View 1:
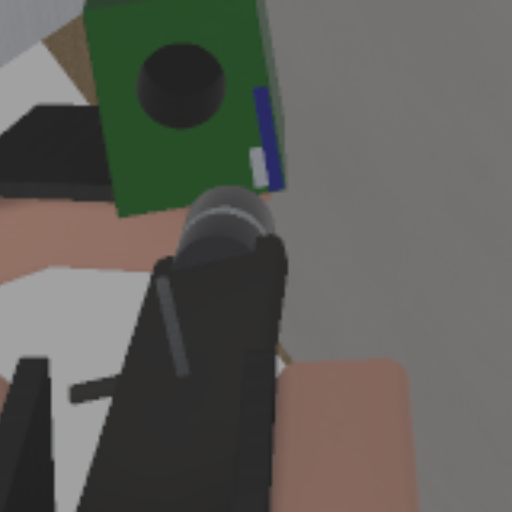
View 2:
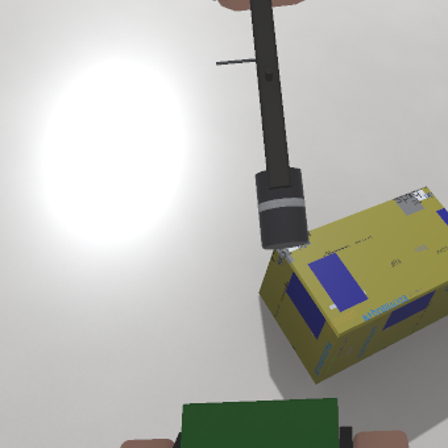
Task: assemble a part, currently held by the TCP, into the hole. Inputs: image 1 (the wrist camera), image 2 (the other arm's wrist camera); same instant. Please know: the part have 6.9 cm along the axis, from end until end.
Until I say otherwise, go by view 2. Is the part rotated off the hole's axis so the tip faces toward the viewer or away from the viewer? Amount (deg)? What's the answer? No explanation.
3° away

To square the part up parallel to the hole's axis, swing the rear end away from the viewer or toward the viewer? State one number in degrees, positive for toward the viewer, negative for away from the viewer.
-3

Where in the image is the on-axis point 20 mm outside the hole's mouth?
[256, 247]

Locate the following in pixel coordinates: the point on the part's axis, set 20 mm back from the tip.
[272, 115]

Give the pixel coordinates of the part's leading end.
[285, 245]

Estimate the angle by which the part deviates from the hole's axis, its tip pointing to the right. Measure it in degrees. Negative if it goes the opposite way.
+6

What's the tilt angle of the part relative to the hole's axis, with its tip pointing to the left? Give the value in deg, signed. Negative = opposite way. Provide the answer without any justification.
-6

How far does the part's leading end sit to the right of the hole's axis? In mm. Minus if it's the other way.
+4.1

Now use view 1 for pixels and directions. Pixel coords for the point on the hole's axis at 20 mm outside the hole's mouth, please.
[170, 185]

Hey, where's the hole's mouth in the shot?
[181, 86]

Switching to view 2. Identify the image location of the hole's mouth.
[254, 400]

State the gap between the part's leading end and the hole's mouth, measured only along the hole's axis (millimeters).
20.9

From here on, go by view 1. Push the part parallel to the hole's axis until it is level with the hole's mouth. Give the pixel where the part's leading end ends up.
[233, 120]

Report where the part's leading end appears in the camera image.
[229, 228]

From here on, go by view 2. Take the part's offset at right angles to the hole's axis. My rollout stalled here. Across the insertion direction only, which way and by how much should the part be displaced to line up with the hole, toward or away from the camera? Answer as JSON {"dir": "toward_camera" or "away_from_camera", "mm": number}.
{"dir": "toward_camera", "mm": 3.7}

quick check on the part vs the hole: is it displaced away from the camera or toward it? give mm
away from the camera, 3.7 mm

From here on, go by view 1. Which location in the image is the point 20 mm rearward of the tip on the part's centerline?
[204, 337]

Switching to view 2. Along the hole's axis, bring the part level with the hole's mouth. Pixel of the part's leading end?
[285, 399]
